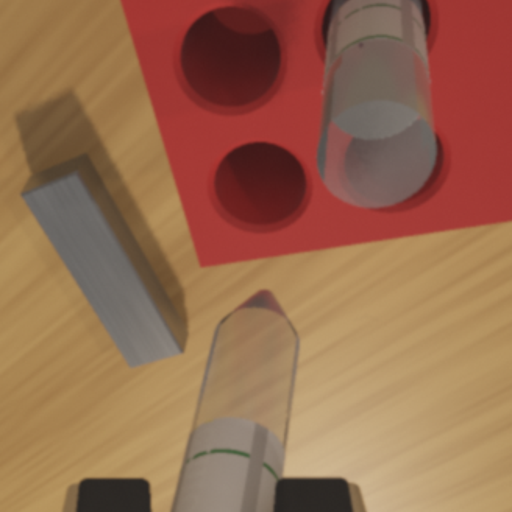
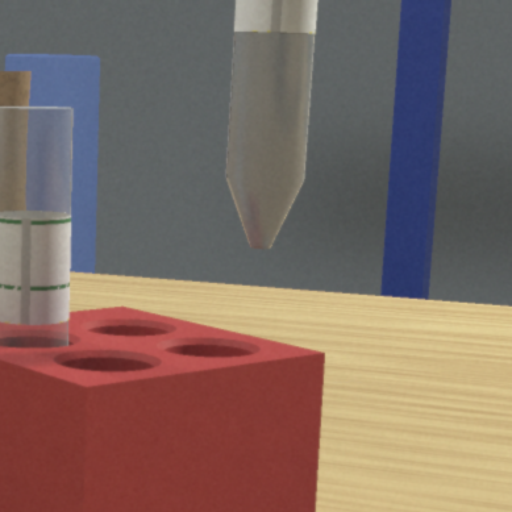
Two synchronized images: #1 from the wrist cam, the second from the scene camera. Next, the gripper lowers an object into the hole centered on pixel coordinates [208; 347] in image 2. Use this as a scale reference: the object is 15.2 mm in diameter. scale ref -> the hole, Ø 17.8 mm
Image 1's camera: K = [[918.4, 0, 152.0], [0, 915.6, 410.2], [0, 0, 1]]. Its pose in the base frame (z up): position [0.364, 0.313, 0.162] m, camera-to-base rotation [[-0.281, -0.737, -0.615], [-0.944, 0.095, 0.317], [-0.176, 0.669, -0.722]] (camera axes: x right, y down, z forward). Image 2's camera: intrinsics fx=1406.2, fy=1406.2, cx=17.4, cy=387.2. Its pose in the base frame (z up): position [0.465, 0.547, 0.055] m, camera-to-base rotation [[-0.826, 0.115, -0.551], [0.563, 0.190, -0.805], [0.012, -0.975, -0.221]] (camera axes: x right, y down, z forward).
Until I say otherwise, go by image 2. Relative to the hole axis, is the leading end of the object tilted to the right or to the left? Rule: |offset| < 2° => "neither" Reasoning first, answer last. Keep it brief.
Leading end at (260, 247)
30 mm back along its center line: (270, 92)
If it were straight, that would be at (268, 92)
The difference has a component of 2.4 px to the right
At about 5.27 px/mm, that's 2.4 / 5.27 = 0.5 mm
Its rear end leans asin(0.5 / 30) = 1° that way, so its leading end points to the left
Final answer: neither
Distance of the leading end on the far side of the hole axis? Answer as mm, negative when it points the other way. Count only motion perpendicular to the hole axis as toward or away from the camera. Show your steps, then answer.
Image 2: leading end at (260, 247), hole at (208, 347)
Image 1: leading end at (264, 297), hole at (259, 187)
Let g be the gap along the axis, d the offset away from image 2's camera, and s the offset to the right in image 2
s ≈ 9.1 mm
In image 2 it looks 20.0 mm out along the axis: 0.98 g + 0.19 d = 20.0
In image 1 it looks 4.7 mm across the axis (right is positive): 0.93 d - 0.37 s = 4.7
Solving: g = 18.7 mm, d = 8.7 mm
Final answer: 8.7
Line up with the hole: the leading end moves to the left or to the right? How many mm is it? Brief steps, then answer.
Leading end at (260, 247), hole at (208, 347)
Gap along the axis ≈ 18.7 mm
Pushed straight in, it lands at (255, 340)
Its miss has a component of 46.6 px to the right
Scale that way ≈ 5.11 px/mm
Offset = 46.6 / 5.11 = 9.1 mm
Final answer: 9.1 mm left
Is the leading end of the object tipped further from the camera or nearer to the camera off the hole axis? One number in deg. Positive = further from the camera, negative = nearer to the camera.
1
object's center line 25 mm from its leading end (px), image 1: (248, 385)
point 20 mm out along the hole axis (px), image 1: (248, 243)
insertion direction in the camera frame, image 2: [-0.01, 0.98, 0.22]
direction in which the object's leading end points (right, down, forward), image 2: [-0.02, 0.97, 0.24]
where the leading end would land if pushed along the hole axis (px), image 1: (272, 243)
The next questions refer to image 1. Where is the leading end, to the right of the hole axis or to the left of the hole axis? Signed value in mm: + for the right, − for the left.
4.4
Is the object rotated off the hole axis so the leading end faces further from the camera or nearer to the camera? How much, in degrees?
0°
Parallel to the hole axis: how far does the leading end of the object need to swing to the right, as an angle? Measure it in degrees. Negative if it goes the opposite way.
-1
